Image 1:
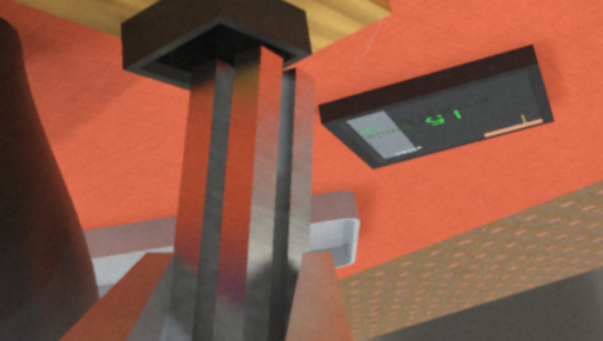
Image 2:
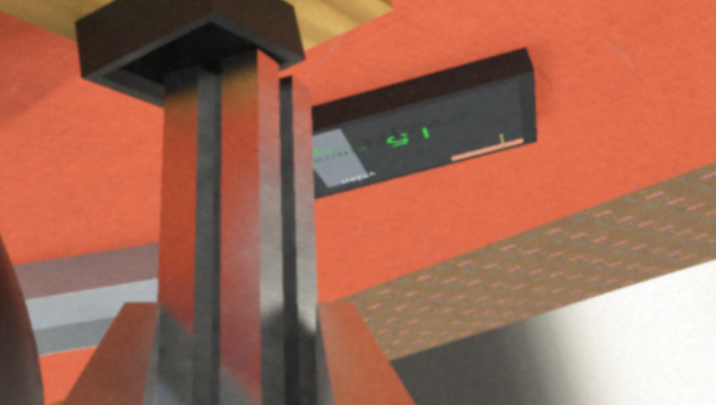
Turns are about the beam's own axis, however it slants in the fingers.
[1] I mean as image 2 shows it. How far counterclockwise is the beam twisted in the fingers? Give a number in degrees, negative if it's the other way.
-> 31

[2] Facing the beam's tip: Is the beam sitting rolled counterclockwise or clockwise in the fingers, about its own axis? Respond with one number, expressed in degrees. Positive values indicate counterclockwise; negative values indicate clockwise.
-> -31

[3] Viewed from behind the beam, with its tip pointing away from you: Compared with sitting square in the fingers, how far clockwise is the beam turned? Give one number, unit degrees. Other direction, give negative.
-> -31
